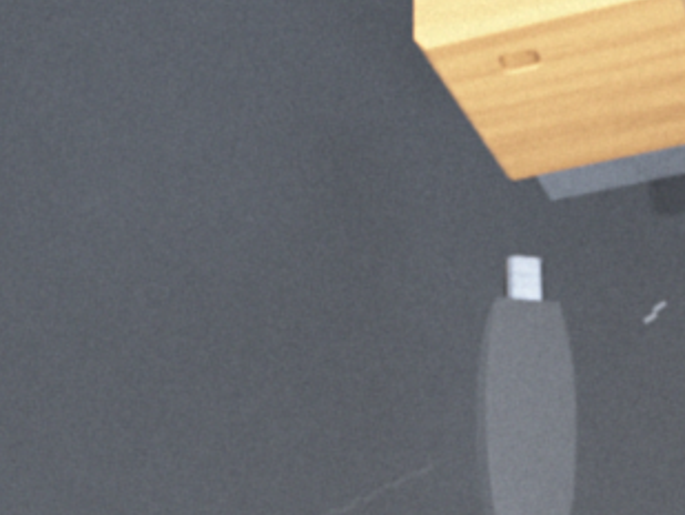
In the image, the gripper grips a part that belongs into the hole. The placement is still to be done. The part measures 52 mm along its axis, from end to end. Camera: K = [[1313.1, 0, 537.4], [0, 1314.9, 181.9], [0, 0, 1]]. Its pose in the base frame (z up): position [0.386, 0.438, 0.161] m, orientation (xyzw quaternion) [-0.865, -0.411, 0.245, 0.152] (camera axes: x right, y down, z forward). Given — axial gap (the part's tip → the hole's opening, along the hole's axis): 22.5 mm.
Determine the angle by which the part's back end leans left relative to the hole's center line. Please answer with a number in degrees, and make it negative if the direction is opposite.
2.0
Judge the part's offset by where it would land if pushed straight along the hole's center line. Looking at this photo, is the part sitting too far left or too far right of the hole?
It's sitting too far left.
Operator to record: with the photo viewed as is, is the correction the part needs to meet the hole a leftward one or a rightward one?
Rightward
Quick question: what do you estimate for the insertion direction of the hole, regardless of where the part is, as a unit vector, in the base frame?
[-0.86, 0.52, 0.00]
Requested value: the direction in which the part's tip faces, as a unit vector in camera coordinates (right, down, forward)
[-0.02, -0.87, 0.49]
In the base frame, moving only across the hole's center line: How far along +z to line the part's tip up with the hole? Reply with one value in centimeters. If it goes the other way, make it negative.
0.46
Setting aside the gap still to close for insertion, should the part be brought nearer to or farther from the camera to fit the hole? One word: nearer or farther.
nearer
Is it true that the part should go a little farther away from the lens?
No
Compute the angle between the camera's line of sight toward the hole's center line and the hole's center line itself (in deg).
54.6°
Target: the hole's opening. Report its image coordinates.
(519,61)
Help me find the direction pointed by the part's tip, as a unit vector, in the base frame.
[-0.84, 0.55, 0.00]
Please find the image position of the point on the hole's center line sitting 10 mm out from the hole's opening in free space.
(524,137)
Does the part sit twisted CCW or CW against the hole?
It sits twisted 31.7° CW.
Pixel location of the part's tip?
(523,262)
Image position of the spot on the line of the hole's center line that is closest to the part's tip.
(530,240)
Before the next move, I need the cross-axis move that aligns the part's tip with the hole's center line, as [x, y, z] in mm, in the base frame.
[1.2, 1.9, 4.6]
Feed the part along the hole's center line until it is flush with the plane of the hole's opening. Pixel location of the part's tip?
(513,87)
